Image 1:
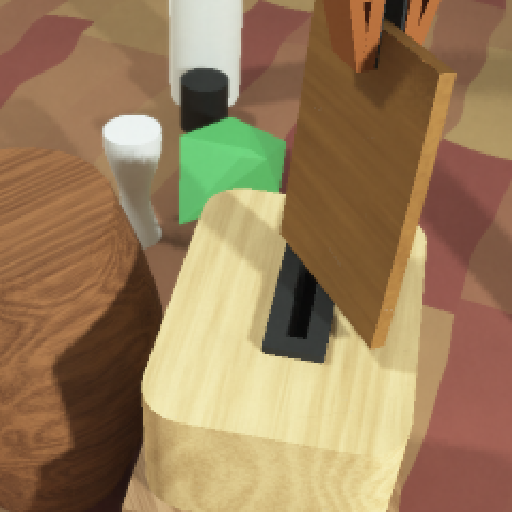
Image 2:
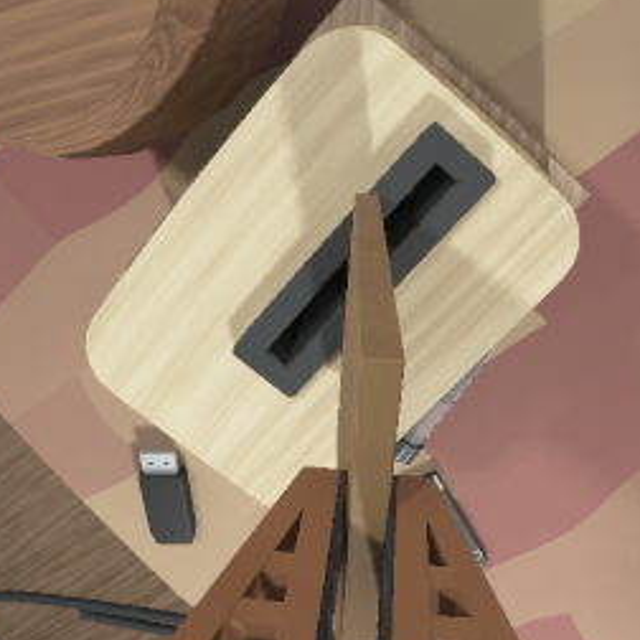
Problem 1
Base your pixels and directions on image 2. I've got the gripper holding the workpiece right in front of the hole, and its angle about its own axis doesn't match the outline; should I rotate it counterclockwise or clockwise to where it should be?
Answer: Rotate it 36° clockwise.

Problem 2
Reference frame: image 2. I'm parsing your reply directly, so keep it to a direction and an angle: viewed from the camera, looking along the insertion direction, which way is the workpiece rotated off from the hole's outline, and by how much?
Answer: counterclockwise 36°

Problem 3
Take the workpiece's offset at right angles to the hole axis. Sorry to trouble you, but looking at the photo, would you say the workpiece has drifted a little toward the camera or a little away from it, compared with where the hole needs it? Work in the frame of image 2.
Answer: away

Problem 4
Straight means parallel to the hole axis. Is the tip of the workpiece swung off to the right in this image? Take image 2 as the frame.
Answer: No.

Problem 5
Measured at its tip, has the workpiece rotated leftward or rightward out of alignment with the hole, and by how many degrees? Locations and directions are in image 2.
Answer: Leftward, 4°
